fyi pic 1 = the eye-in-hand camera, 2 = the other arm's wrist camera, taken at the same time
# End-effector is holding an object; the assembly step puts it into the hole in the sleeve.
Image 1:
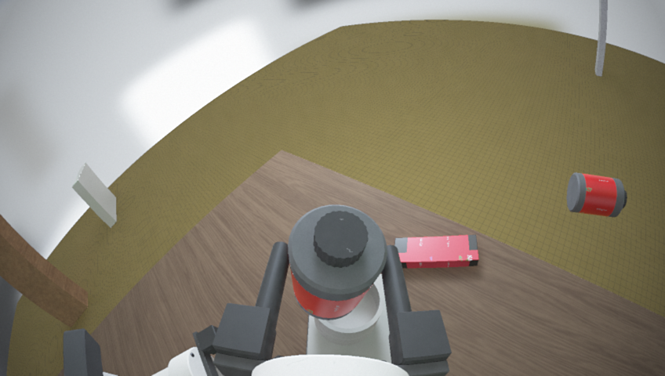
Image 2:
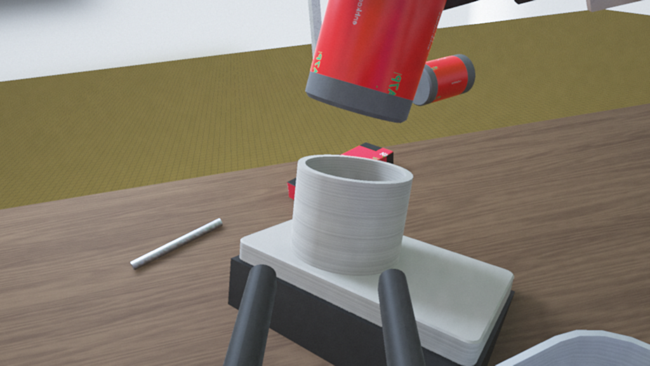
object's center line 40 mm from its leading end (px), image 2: (378, 27)
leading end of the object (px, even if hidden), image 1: (327, 287)
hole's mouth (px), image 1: (348, 298)
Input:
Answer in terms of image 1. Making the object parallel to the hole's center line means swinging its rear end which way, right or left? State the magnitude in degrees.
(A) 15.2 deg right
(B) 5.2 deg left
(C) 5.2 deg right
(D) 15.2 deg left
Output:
B
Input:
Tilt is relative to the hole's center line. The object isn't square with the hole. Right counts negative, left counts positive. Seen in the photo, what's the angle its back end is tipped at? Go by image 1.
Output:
-5.2°
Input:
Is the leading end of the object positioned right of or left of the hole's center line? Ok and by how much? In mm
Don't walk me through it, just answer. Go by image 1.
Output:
left, 18 mm
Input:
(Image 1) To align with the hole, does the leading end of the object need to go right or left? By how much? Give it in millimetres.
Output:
right, 18 mm
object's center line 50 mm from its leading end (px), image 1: (333, 264)
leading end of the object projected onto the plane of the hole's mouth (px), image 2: (346, 173)
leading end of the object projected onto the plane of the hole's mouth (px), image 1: (327, 303)
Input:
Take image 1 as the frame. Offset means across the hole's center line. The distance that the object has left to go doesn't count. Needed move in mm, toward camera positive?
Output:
-6 mm
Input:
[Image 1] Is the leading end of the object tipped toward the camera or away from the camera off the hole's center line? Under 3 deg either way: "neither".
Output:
away
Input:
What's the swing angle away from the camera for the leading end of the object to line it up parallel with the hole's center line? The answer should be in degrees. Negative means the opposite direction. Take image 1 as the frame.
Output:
-7.7
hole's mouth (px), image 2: (355, 167)
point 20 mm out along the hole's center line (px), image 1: (349, 289)
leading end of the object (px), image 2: (354, 108)
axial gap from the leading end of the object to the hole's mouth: 34 mm
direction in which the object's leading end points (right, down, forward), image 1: [-0.09, 0.62, 0.78]
